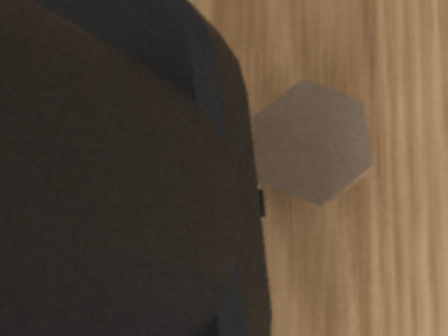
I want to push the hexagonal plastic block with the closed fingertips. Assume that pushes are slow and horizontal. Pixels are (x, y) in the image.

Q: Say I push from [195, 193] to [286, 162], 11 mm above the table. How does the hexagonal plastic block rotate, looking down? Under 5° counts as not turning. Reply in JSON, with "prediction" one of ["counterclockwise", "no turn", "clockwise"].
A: {"prediction": "no turn"}
